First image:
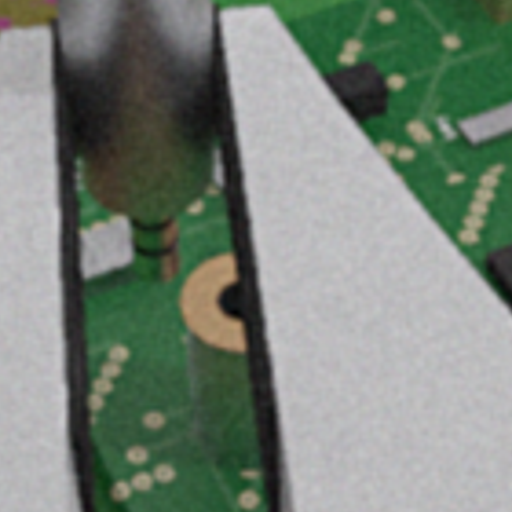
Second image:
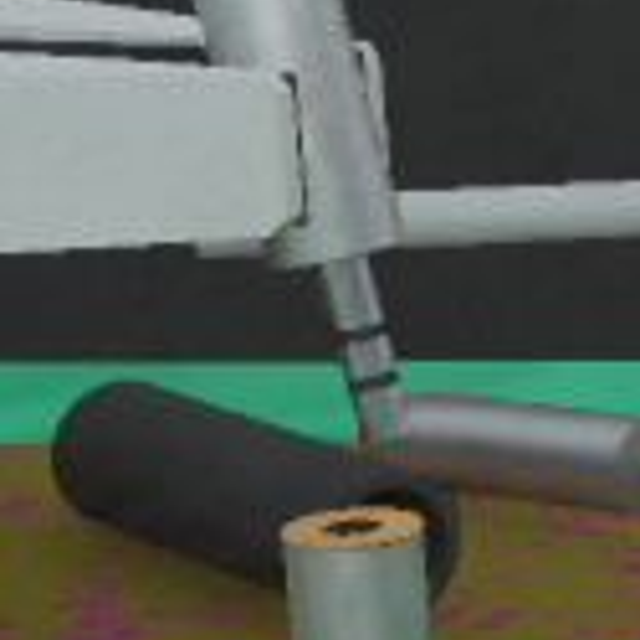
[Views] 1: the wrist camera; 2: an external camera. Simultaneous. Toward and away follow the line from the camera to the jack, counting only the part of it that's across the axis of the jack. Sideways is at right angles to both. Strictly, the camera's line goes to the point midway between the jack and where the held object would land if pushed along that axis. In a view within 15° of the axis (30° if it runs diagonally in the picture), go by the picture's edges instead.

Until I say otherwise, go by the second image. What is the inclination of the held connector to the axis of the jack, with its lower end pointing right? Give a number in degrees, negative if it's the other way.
10

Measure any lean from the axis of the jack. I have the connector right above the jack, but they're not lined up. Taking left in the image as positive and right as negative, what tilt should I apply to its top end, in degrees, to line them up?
-10°

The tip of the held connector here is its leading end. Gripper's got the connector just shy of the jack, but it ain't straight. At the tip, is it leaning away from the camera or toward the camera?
Toward

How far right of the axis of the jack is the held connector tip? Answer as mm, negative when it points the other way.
3.0
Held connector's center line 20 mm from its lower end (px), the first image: (143, 110)
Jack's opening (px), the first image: (244, 300)
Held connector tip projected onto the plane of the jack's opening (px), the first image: (160, 305)
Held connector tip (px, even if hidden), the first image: (157, 266)
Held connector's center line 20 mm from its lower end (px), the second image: (314, 167)
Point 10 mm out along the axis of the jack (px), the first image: (239, 209)
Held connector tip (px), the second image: (390, 443)
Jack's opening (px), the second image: (352, 527)
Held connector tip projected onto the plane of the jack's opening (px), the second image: (395, 503)

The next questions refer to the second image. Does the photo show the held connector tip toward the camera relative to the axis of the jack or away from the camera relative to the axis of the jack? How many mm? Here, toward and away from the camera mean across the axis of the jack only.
5.5 mm away

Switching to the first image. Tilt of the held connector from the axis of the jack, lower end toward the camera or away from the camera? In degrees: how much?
11 degrees away
